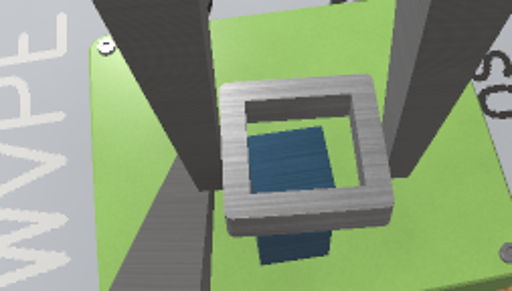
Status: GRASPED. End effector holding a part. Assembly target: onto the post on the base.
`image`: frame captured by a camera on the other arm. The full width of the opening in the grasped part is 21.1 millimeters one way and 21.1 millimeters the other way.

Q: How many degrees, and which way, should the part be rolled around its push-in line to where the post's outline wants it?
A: 5° counterclockwise.
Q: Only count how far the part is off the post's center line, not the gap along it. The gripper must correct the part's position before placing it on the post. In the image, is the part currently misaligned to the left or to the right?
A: To the right
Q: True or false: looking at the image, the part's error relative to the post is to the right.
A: True
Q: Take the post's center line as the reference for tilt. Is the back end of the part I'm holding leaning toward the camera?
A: No.
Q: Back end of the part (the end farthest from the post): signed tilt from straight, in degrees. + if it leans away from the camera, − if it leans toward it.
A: 3°
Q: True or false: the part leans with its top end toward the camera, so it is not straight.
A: False
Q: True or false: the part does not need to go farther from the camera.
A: False
